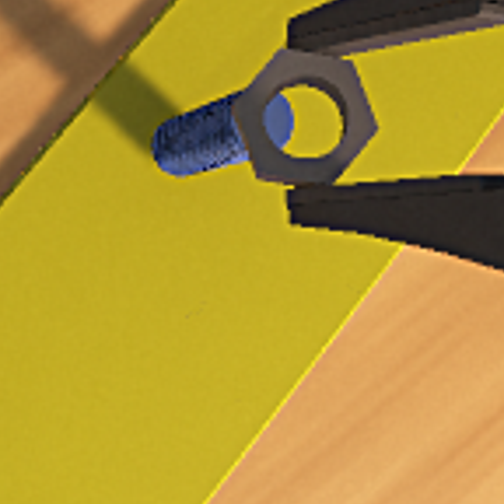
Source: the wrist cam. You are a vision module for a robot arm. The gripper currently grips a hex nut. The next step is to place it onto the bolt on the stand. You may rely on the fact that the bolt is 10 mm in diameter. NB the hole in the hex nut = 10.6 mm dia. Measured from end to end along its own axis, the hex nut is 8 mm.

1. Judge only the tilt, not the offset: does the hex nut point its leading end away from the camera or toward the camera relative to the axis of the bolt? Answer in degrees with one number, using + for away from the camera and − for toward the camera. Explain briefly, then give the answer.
Leading end at (301, 126)
10 mm back along its center line: (307, 114)
If it were straight, that would be at (333, 116)
The difference has a component of 22.7 px toward the camera
At about 7.33 px/mm, that's 22.7 / 7.33 = 3.1 mm
Its tail end leans asin(3.1 / 10) = 18° that way, so its leading end points away from the camera
Final answer: 18

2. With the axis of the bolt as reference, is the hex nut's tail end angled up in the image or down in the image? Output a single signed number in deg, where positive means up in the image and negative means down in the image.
7
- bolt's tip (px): (262, 119)
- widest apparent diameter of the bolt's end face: 69 px
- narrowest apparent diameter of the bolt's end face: 63 px
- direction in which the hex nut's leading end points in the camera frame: [0.03, 0.04, 1.00]
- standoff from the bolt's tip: 11.9 mm
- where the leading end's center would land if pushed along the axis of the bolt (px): (268, 135)
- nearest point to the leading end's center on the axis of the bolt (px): (296, 108)
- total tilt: 19 degrees
